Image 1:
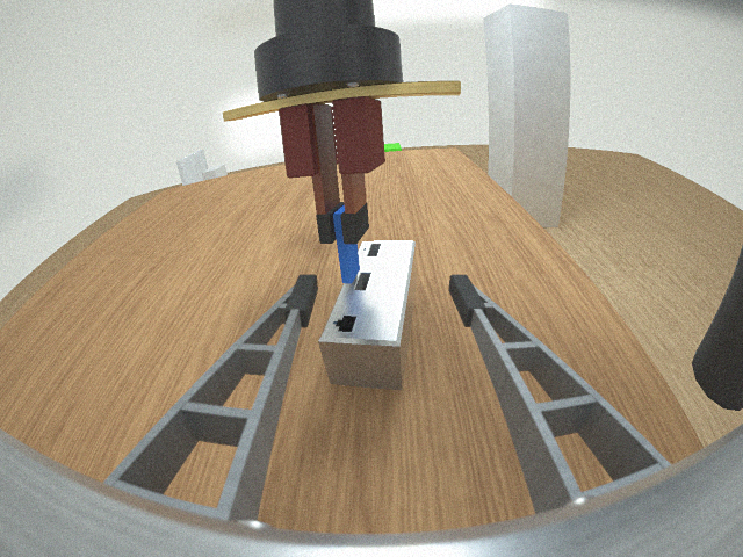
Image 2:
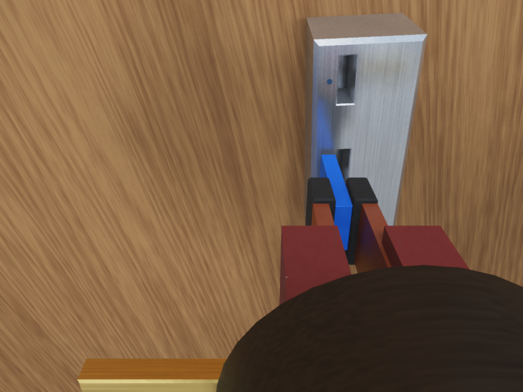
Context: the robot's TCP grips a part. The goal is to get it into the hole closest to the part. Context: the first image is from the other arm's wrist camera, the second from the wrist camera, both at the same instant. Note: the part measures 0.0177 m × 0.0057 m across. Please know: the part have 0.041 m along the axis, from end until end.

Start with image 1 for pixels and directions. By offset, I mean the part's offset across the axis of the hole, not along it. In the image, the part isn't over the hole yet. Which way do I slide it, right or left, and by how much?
Right, 6 mm
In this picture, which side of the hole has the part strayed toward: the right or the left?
It has strayed toward the left.
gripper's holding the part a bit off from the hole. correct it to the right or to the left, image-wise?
to the right
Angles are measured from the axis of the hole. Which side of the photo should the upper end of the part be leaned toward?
The left.
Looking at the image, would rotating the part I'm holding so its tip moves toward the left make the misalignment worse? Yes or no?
Yes
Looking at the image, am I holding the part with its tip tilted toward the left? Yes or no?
Yes
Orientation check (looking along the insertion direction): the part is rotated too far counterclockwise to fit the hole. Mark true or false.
False
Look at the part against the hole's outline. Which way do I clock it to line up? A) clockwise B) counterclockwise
B
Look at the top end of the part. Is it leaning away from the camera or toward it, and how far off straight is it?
Away from the camera, 5 degrees
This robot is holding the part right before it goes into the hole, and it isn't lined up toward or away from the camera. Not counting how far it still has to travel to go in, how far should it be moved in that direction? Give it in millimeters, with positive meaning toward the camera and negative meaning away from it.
+2 mm
